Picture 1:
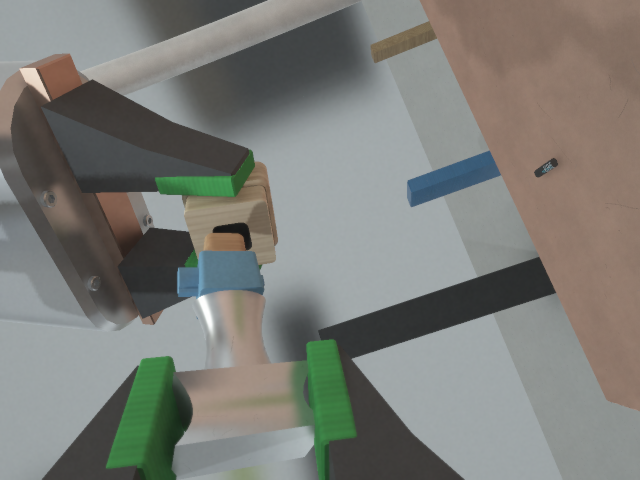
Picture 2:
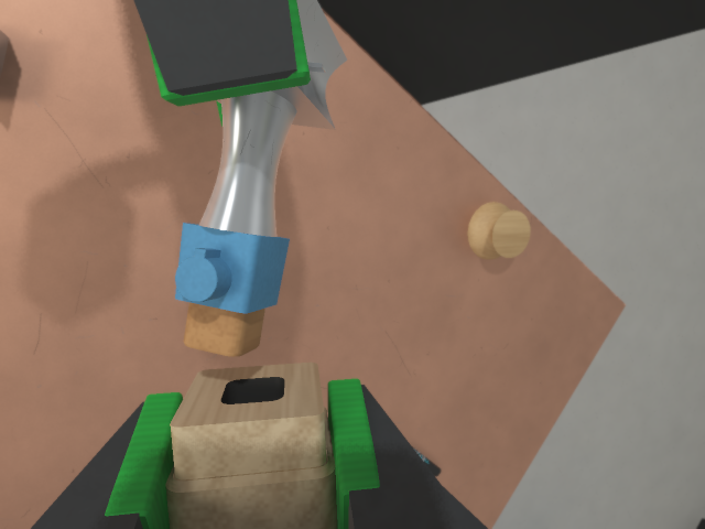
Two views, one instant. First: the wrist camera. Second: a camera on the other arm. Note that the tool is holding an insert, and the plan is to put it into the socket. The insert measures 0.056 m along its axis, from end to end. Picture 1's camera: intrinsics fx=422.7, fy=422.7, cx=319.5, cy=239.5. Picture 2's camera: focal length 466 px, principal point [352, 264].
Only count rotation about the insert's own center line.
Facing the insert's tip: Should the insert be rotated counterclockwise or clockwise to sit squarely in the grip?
clockwise
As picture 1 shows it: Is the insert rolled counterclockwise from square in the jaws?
no
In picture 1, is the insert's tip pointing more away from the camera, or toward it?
away
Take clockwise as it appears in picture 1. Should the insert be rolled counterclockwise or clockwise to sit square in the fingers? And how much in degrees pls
15.4° counterclockwise
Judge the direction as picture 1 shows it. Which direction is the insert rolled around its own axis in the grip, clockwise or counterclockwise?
clockwise
